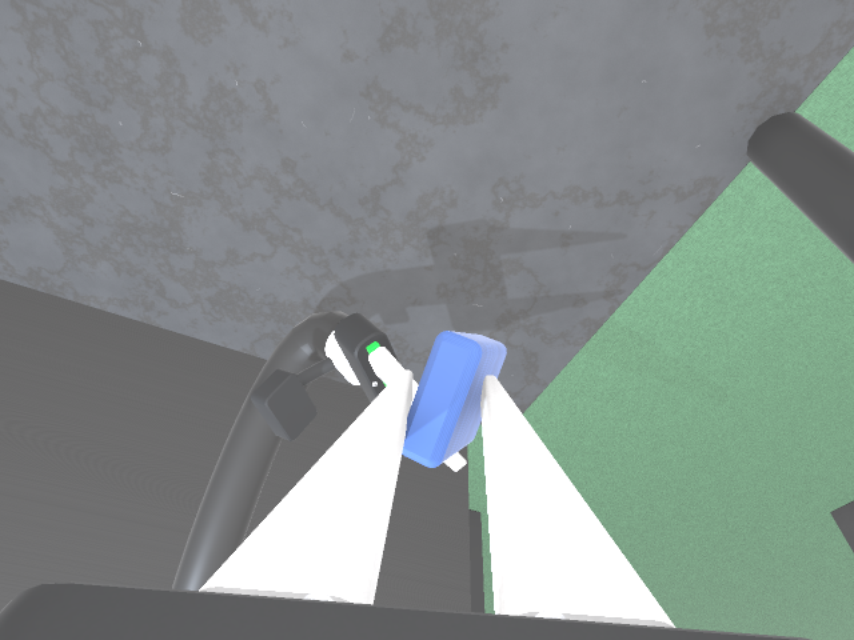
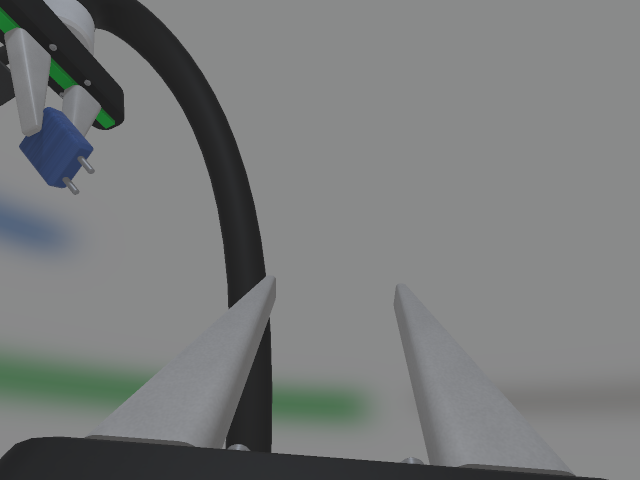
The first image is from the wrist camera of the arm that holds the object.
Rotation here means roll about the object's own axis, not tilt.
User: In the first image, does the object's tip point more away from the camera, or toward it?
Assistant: Away
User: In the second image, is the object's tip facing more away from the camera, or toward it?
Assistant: Toward
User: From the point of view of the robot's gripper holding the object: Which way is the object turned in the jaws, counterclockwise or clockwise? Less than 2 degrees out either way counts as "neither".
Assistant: Clockwise
